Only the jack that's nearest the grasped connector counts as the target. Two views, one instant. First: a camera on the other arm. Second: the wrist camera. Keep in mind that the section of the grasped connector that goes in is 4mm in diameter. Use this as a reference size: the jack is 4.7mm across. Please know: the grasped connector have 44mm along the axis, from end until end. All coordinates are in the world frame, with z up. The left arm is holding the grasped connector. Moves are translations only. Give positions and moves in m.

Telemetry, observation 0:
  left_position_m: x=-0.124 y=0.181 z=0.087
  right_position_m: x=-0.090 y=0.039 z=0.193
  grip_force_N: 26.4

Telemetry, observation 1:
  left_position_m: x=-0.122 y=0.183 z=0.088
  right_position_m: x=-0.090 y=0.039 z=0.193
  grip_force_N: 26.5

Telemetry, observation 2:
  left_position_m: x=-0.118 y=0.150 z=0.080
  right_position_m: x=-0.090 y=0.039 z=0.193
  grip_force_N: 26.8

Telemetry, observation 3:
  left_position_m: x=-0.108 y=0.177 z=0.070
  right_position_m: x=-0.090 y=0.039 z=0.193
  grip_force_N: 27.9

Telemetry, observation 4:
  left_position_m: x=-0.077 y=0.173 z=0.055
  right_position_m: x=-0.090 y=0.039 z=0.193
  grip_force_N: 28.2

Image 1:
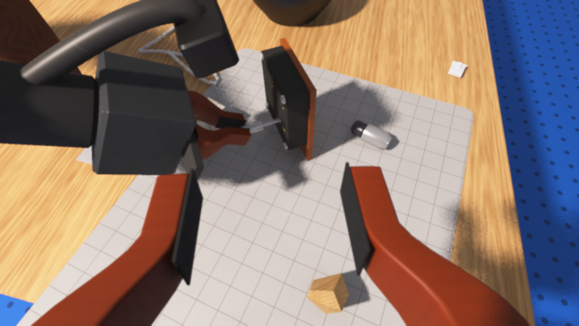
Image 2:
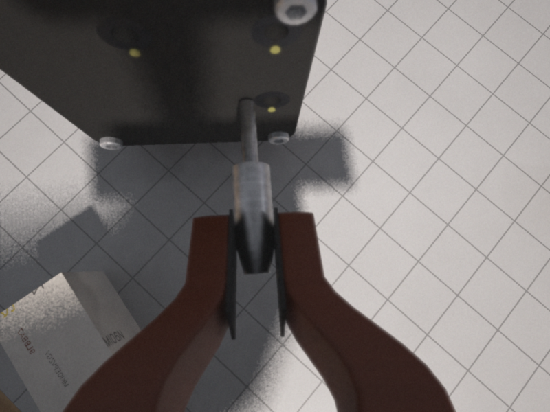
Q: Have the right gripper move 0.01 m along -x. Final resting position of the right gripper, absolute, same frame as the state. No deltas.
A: x=-0.100 y=0.039 z=0.193
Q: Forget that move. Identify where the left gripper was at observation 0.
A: x=-0.124 y=0.181 z=0.087
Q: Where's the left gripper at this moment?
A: x=-0.077 y=0.173 z=0.055
